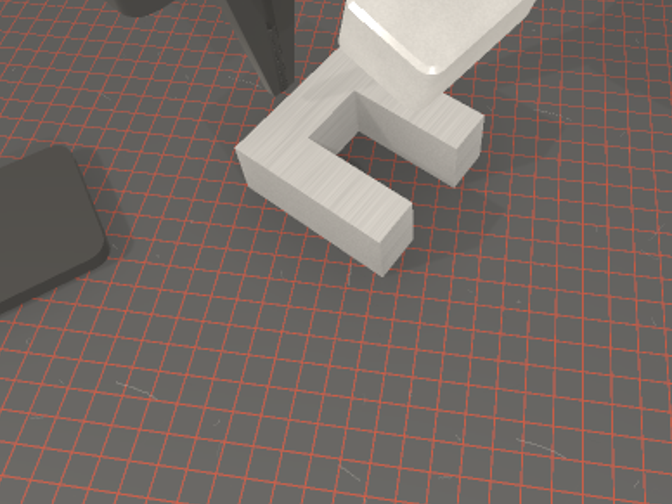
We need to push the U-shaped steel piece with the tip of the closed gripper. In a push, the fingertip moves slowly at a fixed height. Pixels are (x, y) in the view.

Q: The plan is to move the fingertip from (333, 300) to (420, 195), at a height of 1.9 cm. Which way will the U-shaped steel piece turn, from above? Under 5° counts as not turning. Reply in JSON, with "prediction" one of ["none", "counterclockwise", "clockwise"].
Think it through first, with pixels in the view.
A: In the view, it goes mostly up.
The center of mass is at (355, 146).
The push's line passes right of the center of mass.
Pushing up, right of the center of mass, turns it counterclockwise.
Answer: {"prediction": "counterclockwise"}
